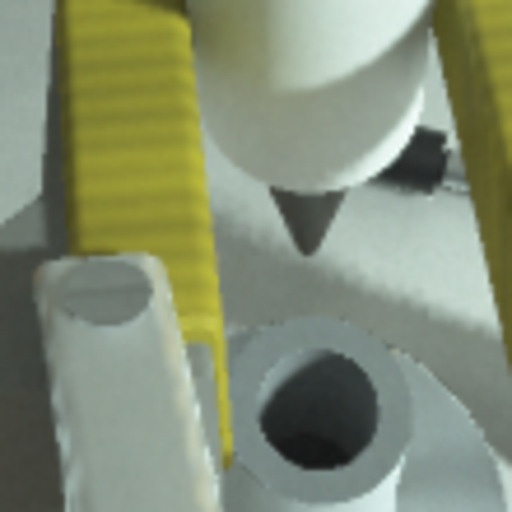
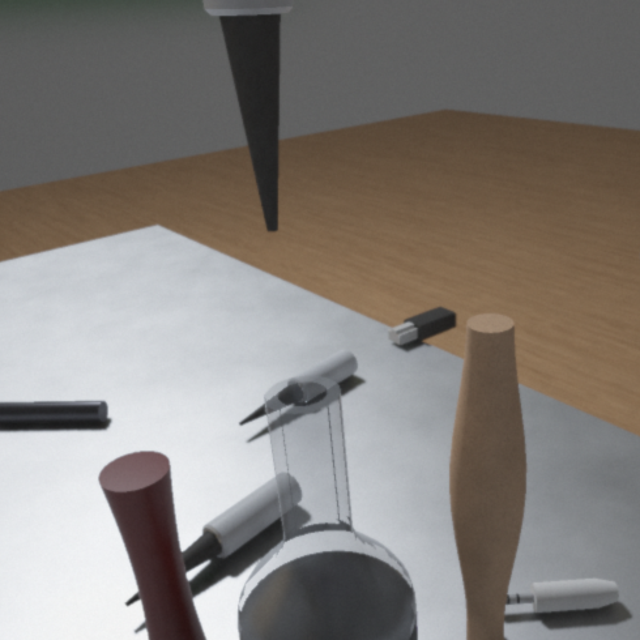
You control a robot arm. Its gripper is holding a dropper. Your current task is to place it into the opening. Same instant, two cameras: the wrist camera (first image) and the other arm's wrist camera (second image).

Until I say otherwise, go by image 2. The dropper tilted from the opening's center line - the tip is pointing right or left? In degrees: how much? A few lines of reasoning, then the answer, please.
Tip at (272, 230)
30 mm back along its center line: (256, 73)
If it were straight, that would be at (253, 73)
The difference has a component of 2.9 px right
At about 5.45 px/mm, that's 2.9 / 5.45 = 0.5 mm
Its upper end leans asin(0.5 / 30) = 1° that way, so its tip points left
=> Left, 1 deg

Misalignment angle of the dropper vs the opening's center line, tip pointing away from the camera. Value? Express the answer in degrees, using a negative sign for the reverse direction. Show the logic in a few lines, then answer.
If it were straight, the dropper would be seen about 74° from end-on
It's seen about 73° from end-on
Its upper end leans 74 - 73 = 1° toward the camera, so its tip points away from the camera
=> 1

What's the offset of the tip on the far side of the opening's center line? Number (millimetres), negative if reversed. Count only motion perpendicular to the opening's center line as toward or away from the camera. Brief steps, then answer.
Image 2: tip at (272, 230), opening at (302, 393)
Image 1: tip at (307, 242), opening at (317, 409)
Let g be the gap along the axis, d the offset away from image 2's camera, and s the offset to the right in image 2
s ≈ -2.3 mm
In image 2 it looks 33.8 mm out along the axis: 0.87 g + 0.49 d = 33.8
In image 1 it looks -2.6 mm across the axis (right is positive): 0.83 d - 0.56 s = -2.6
Solving: g = 41.5 mm, d = -4.7 mm
=> -4.7

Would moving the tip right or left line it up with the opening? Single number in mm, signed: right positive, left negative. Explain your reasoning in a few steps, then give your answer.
Tip at (272, 230), opening at (302, 393)
Gap along the axis ≈ 41.3 mm
Pushed straight in, it lands at (293, 404)
Its miss has a component of 9.9 px left
Scale that way ≈ 4.33 px/mm
Offset = 9.9 / 4.33 = 2.3 mm
=> 2.3
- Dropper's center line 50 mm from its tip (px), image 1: (308, 38)
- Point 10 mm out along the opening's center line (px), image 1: (320, 385)
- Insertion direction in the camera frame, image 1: [0.10, 0.45, 0.89]
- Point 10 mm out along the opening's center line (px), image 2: (298, 356)
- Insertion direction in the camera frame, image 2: [0.05, 0.89, 0.45]
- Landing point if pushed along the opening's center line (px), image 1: (297, 358)
